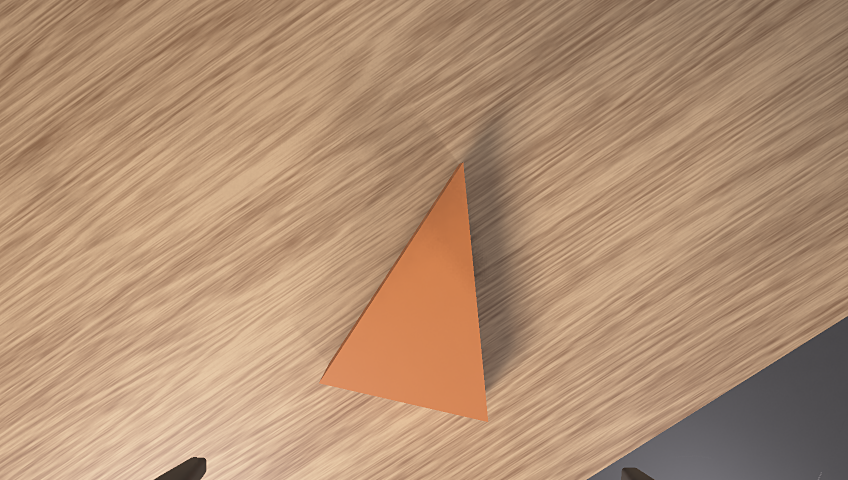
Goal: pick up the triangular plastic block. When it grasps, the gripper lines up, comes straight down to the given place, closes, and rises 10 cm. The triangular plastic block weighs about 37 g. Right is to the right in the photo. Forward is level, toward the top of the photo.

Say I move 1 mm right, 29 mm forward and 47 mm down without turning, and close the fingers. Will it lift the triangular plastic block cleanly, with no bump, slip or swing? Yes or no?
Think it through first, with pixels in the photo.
Open fingertips: [259, 312] and [576, 320]
Their height above the table: 6 mm
Way in: clear.
The fingers overlap it by 13 mm from their tips.
Width at the pads: 39 mm
Once gripped, the pads press on it about 20° from head-on.
Weight: about 37 g
Center of mass: [423, 317], 2 mm horizontally from the middle of where it's gripped
The pads can hold that.
Answer: Yes
